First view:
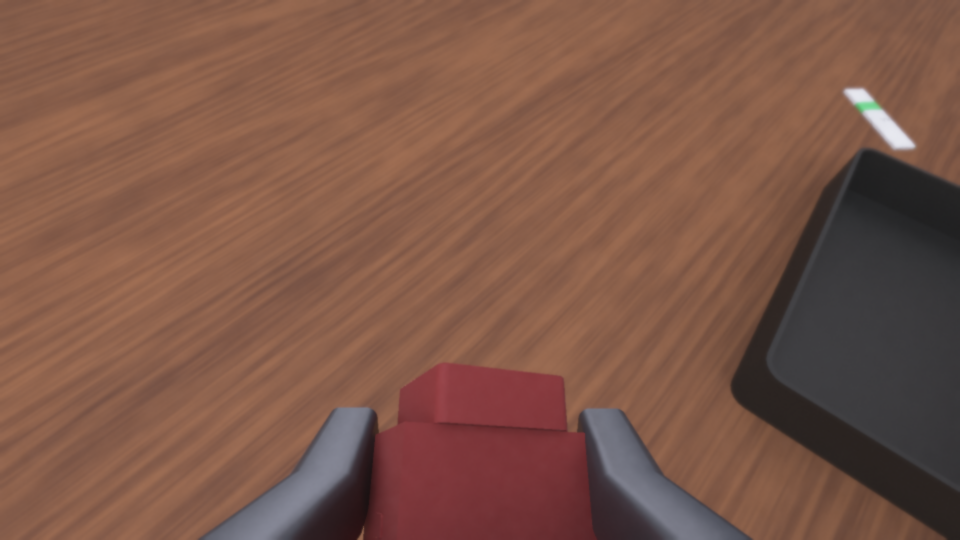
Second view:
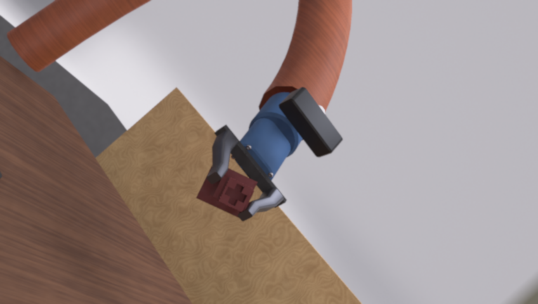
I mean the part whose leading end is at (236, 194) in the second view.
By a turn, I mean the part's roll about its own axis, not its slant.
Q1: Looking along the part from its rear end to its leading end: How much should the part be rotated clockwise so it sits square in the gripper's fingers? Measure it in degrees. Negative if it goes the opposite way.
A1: -24
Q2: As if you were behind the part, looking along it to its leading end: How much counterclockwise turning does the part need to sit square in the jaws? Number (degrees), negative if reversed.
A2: 24
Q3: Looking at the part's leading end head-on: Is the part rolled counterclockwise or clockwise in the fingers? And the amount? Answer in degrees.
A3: counterclockwise, 24°
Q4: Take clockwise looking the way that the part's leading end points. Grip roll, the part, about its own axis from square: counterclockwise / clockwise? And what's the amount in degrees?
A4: clockwise, 24°
